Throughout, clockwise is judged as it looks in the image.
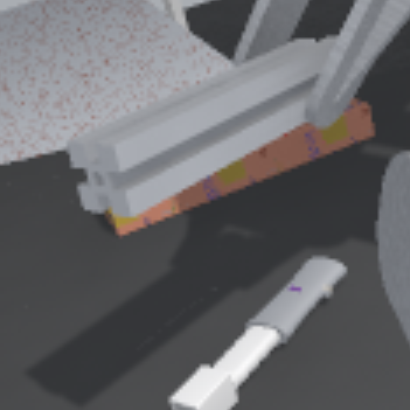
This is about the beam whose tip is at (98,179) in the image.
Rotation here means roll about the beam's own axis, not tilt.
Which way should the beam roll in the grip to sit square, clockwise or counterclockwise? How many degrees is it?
Clockwise, 30°
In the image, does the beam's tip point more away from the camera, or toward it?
Toward
